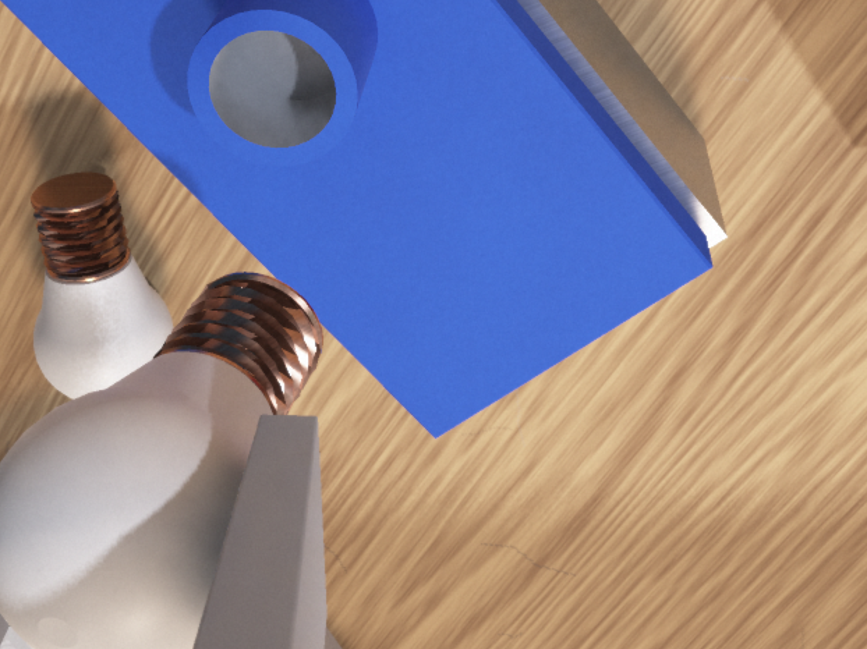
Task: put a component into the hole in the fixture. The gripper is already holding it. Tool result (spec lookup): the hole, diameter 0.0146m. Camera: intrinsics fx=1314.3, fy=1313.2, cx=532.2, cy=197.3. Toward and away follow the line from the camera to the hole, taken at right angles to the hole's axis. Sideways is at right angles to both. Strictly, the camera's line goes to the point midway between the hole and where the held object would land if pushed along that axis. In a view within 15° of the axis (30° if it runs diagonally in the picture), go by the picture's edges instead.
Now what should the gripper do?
Tilt the component's tail end 9° right and 7° closer to the camera, pivoting on its leading end. Move the component 0.85 cm left and 1.24 cm closer to the camera. Then slide it straight in.

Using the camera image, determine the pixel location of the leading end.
x=262, y=324

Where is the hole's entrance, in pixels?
x=272, y=90

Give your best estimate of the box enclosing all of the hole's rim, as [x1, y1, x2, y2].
[209, 30, 336, 147]

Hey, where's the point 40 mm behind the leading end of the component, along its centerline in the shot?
x=60, y=628

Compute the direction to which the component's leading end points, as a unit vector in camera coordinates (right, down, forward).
[0.21, -0.50, 0.84]

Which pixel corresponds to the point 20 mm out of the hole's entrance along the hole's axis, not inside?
x=234, y=168

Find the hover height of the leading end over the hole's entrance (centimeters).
2.61 cm

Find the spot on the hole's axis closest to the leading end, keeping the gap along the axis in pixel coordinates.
x=221, y=196

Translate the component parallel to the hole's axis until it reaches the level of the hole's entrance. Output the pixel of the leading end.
x=305, y=204

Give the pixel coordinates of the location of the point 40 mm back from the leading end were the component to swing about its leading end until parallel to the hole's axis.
x=156, y=618
